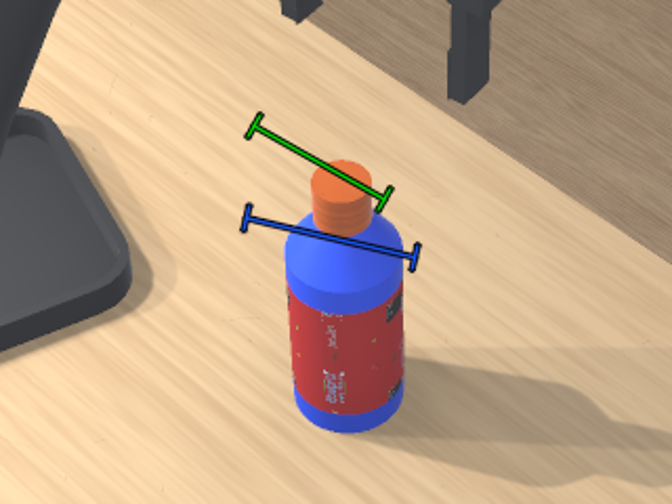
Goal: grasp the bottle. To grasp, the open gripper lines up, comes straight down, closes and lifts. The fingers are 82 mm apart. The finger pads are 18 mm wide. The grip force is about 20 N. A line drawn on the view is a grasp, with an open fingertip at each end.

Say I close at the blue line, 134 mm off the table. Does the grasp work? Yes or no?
No
